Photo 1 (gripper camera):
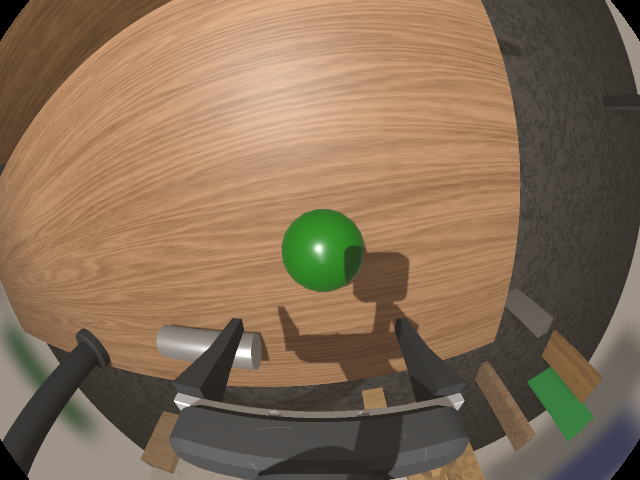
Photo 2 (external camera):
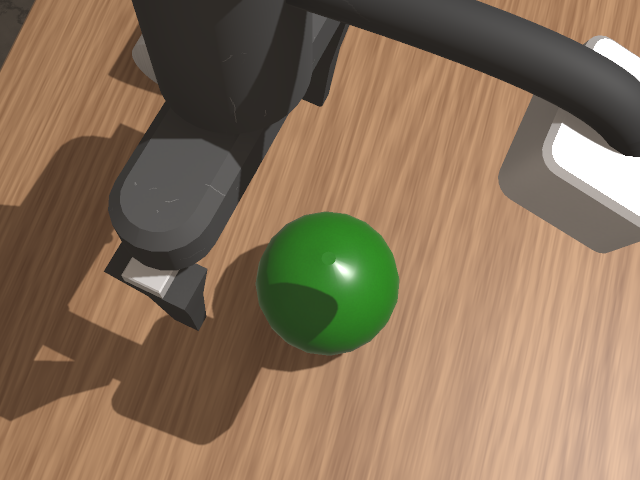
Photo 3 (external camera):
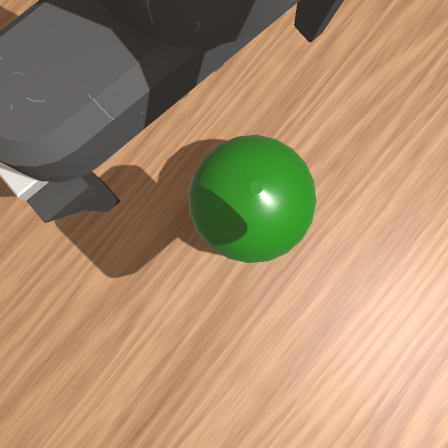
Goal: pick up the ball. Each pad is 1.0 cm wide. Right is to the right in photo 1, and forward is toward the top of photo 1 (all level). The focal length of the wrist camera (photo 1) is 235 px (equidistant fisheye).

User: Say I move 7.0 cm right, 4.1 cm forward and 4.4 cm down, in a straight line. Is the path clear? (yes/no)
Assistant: no

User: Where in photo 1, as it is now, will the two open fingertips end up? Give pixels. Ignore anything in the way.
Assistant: [345, 244] and [462, 244]

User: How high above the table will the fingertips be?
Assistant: 3.7 cm

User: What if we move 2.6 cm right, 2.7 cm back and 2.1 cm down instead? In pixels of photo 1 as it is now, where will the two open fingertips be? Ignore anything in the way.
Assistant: [287, 336] and [412, 331]

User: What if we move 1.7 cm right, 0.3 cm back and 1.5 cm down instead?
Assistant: [272, 316] and [410, 313]

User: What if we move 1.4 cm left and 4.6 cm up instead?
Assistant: [197, 371] and [391, 379]

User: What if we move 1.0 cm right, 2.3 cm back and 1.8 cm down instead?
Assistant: [265, 333] and [396, 331]

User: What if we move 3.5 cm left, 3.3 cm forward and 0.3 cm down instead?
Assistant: [187, 275] and [345, 280]

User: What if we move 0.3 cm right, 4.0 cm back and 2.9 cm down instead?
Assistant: [263, 339] and [381, 338]

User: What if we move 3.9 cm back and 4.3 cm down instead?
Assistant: [262, 328] and [375, 328]

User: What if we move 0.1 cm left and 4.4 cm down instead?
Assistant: [257, 290] and [380, 291]
